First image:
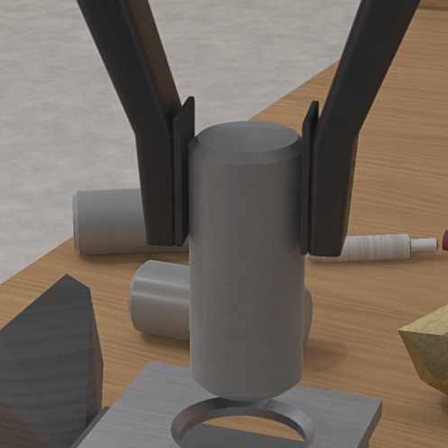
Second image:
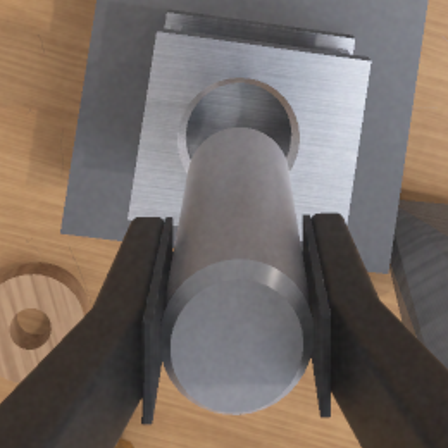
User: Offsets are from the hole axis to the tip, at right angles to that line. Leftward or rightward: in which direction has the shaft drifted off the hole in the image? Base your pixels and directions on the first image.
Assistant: Rightward
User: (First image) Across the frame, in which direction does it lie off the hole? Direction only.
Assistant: right
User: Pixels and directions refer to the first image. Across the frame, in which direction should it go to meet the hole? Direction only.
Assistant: left
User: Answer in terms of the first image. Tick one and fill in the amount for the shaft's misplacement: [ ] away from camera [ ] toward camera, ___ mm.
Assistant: Away from camera, 4 mm
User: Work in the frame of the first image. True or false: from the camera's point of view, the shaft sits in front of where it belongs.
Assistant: False
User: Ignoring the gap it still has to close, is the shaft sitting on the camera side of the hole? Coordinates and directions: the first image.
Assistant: No
